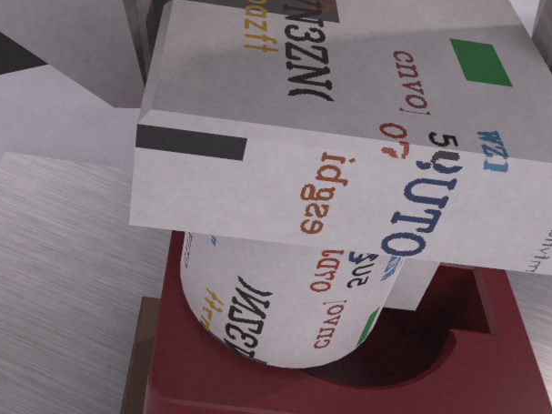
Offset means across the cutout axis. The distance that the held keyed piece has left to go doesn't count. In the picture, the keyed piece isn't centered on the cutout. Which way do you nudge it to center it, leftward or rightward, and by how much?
Rightward, 9.8 mm
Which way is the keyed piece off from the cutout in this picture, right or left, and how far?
Left, 9.8 mm
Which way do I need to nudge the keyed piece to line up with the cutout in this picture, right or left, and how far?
Right, 9.8 mm
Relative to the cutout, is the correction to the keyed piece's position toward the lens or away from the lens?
Away from the lens
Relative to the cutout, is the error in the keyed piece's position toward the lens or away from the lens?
Toward the lens
